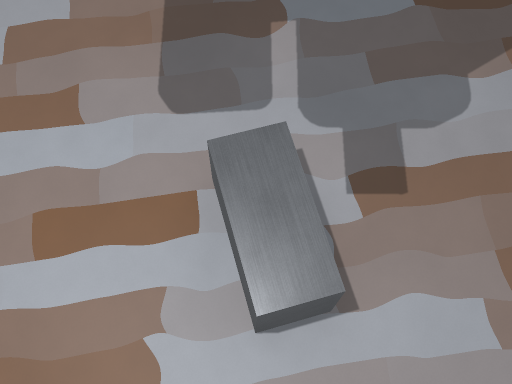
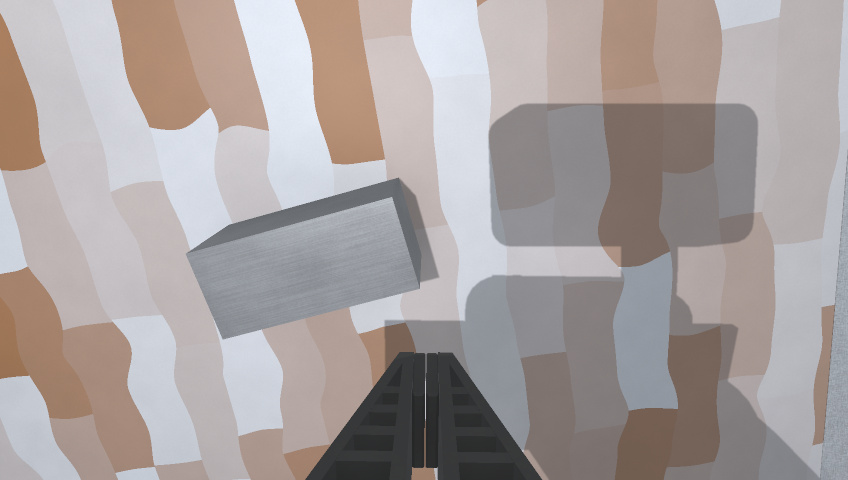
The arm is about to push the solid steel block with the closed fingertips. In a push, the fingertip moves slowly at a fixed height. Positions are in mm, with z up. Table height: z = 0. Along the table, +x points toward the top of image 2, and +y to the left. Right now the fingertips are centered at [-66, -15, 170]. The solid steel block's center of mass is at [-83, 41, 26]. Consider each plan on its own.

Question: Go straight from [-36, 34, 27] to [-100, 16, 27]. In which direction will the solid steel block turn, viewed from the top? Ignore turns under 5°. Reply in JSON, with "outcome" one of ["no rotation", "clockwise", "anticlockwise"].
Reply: {"outcome": "clockwise"}

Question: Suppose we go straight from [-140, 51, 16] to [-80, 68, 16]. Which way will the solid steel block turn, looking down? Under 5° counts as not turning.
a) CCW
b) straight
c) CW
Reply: c

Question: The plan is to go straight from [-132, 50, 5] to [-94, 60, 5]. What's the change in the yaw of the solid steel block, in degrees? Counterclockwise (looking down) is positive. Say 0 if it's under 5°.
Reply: -24

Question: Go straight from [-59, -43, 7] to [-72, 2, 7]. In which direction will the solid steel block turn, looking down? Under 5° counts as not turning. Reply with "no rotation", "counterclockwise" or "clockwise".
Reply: no rotation

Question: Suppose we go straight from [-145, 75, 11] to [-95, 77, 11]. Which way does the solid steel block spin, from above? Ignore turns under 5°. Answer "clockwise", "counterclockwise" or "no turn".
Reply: clockwise

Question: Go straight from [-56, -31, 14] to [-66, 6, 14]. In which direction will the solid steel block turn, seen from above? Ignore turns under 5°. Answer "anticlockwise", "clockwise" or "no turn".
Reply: no turn

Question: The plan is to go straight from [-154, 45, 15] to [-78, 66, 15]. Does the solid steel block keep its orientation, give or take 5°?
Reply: No

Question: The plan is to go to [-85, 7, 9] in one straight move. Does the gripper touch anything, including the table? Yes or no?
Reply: Yes

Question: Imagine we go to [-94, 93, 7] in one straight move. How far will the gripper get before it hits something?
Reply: About 144 mm
